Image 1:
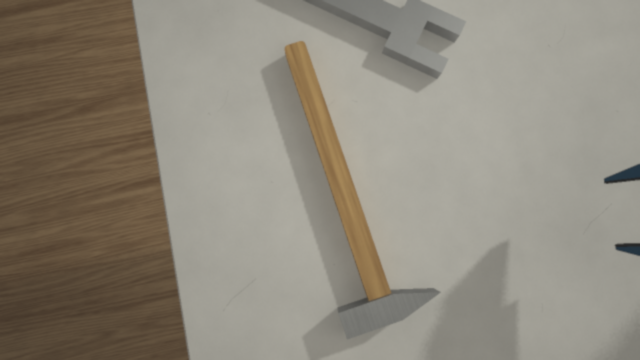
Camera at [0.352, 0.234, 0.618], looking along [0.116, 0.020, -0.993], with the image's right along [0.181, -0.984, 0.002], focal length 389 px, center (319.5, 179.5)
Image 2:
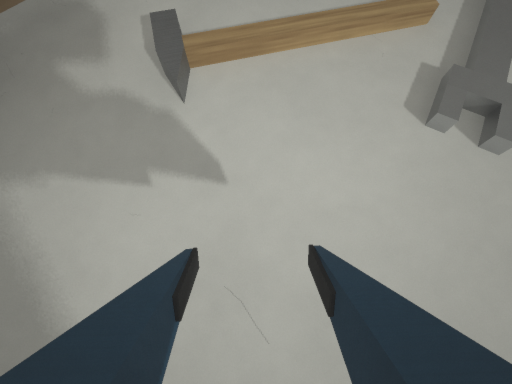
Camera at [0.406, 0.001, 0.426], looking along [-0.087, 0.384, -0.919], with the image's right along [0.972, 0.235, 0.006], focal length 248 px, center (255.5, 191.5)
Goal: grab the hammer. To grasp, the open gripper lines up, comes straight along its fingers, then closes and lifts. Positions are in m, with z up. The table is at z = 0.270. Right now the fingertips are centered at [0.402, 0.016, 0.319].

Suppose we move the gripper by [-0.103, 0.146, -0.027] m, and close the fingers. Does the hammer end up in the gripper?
Yes

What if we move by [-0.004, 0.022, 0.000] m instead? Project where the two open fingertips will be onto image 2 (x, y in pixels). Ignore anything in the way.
[205, 207] and [306, 205]

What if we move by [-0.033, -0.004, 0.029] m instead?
[77, 231] and [223, 227]

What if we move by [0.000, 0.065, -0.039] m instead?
[242, 168] and [311, 167]
